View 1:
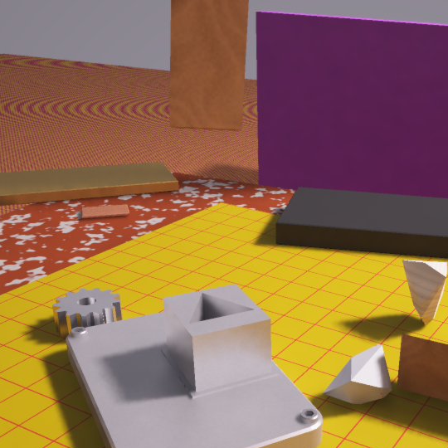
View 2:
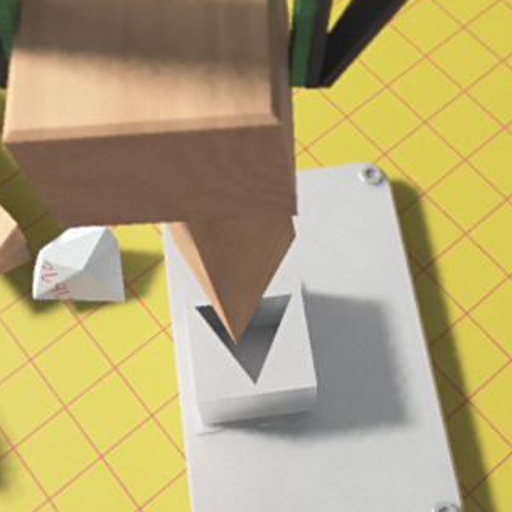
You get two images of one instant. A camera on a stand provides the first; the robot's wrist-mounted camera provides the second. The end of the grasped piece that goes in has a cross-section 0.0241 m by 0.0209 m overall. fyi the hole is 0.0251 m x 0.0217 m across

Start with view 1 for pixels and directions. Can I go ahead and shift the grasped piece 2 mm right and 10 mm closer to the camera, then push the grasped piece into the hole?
Not yet. Tilt the grasped piece's rear end 4.7 deg left, pivoting on its tip. Roll it 6.9 deg counterclockwise, as seen from its rear end. Then make that move, and guide it straight in.
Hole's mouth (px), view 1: [215, 308]
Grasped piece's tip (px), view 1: [201, 125]
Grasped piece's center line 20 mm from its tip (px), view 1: [203, 64]
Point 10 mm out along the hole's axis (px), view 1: [214, 283]
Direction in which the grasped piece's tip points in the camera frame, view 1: [-0.12, 0.91, 0.40]
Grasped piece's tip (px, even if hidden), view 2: [235, 274]
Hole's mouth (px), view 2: [247, 327]
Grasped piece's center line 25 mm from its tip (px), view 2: [218, 224]
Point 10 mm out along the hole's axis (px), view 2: [246, 314]
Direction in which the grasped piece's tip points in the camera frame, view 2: [0.14, 0.49, 0.86]
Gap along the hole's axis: 65 mm
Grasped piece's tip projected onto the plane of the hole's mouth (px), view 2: [245, 369]
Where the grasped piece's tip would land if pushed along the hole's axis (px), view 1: [210, 296]
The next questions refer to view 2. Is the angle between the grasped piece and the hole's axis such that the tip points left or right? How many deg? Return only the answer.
5.0 deg right
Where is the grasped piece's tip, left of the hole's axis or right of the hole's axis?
Left
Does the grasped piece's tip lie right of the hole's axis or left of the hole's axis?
Left
